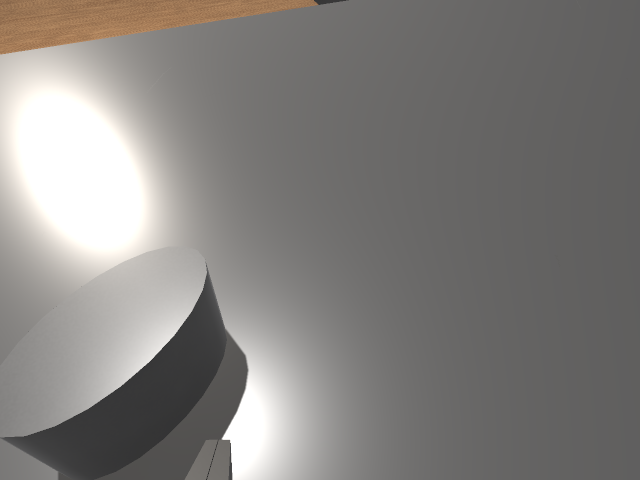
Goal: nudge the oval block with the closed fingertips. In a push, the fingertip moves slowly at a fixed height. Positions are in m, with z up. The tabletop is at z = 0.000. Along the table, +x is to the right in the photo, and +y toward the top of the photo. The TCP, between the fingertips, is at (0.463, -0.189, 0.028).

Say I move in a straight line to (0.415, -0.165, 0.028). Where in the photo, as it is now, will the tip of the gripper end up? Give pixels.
(72, 366)

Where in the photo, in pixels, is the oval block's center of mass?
(131, 360)

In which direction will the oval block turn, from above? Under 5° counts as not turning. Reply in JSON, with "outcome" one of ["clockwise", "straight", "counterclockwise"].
{"outcome": "clockwise"}

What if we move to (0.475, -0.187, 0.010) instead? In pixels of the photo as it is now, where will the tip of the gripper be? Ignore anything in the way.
(273, 461)

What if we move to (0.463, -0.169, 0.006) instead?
(239, 404)

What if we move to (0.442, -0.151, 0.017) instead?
(181, 340)

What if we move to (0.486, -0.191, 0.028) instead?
(309, 463)

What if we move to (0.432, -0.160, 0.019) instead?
(140, 361)

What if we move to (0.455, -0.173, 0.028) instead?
(201, 392)
